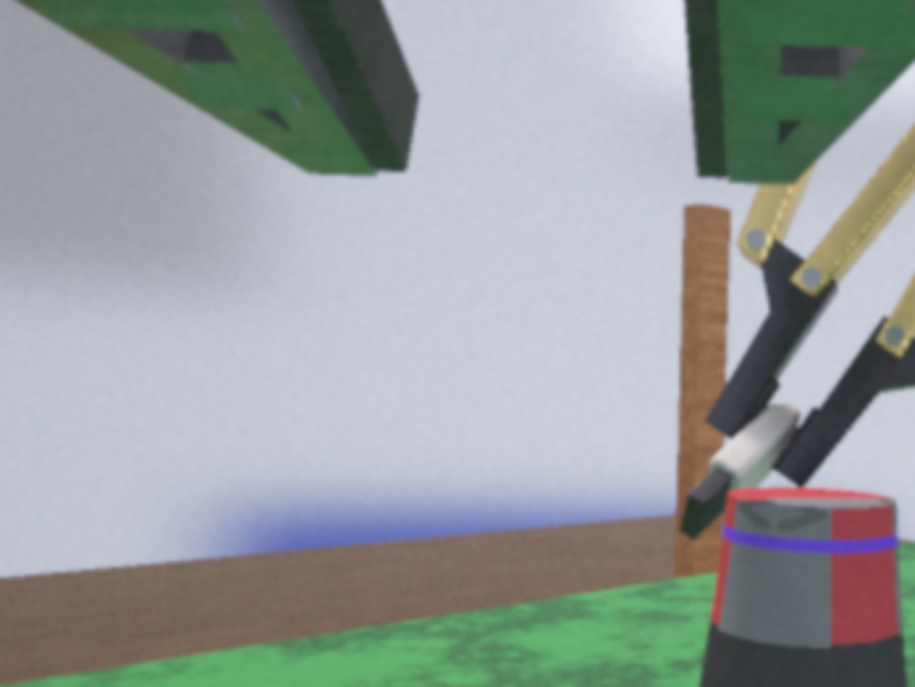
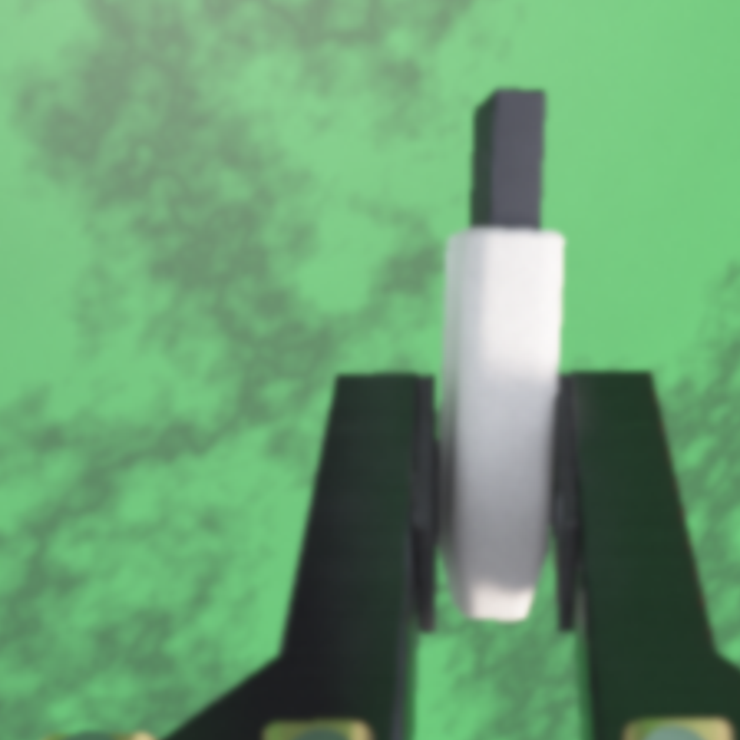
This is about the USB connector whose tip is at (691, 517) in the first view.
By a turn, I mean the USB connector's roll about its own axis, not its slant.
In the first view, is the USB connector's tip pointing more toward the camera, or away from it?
toward
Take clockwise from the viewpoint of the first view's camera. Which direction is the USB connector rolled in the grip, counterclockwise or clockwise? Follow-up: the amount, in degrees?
9.8 degrees counterclockwise
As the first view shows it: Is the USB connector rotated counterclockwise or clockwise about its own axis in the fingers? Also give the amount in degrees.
9.8 degrees counterclockwise
